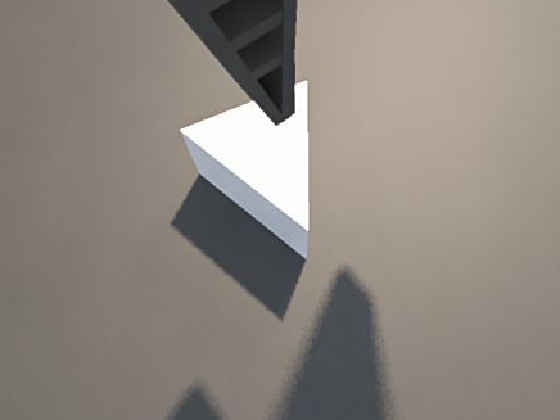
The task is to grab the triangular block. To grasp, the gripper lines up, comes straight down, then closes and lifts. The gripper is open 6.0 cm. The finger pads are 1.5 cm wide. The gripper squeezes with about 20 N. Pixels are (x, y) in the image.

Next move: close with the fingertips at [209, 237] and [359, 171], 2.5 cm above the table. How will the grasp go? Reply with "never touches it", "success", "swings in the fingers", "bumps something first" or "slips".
success
